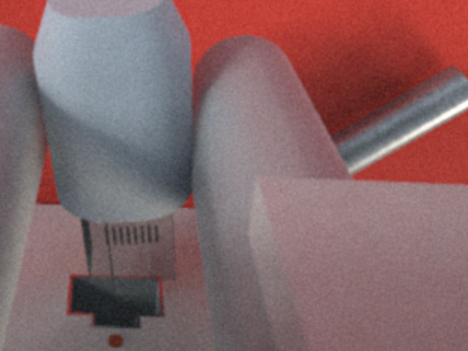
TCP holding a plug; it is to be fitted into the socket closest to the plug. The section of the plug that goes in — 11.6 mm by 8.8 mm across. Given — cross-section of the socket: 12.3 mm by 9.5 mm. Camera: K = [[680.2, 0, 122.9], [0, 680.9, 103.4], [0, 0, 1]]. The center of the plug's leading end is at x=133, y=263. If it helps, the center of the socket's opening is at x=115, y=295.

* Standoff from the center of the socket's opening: 3.8 mm
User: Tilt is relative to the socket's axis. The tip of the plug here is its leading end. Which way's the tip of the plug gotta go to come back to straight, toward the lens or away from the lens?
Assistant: Toward
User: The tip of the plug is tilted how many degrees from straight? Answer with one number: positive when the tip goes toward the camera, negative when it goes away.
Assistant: -10°
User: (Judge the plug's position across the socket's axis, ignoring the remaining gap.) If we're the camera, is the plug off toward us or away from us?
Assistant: away from us
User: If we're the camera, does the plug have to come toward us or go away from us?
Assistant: toward us
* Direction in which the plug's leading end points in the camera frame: [0.07, 0.81, 0.58]
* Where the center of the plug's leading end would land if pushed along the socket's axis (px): x=131, y=285
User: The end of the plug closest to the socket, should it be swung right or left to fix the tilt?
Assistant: It should be swung left.
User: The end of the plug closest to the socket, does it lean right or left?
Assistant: It leans right.
